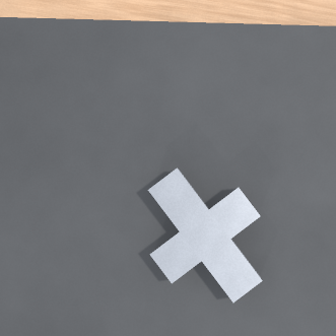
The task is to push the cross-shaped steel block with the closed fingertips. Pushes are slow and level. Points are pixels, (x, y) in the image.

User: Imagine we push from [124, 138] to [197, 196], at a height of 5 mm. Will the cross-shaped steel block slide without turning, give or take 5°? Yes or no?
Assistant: No
